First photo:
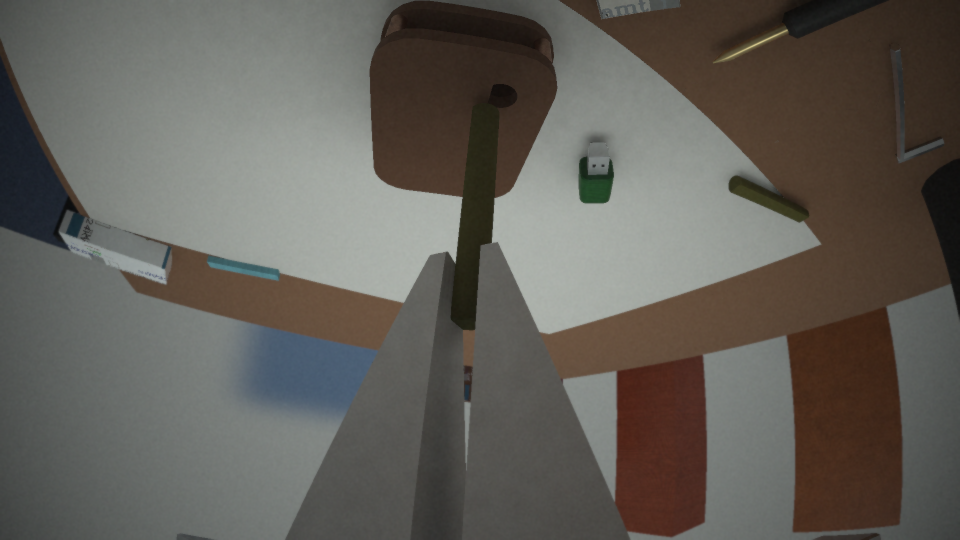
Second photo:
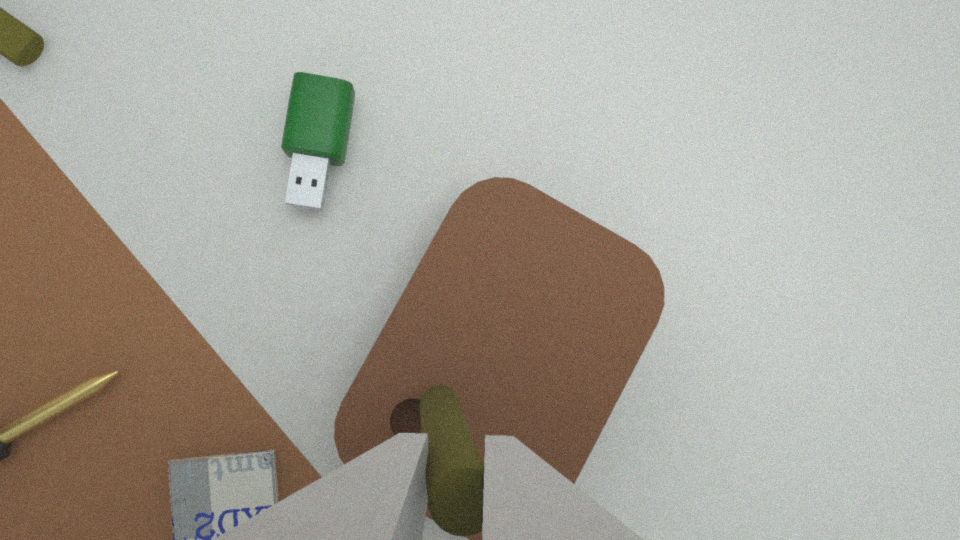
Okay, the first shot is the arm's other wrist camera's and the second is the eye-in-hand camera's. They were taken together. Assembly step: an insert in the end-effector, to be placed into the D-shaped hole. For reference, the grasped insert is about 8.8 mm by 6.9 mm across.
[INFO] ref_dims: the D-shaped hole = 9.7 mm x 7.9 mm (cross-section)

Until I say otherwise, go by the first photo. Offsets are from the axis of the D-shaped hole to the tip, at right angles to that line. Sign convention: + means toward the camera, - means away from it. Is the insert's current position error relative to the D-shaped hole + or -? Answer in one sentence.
The error is -.

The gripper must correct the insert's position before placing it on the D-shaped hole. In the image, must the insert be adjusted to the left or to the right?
To the right

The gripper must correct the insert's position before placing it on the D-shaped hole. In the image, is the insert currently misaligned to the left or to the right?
To the left

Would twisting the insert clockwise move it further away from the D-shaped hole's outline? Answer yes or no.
No
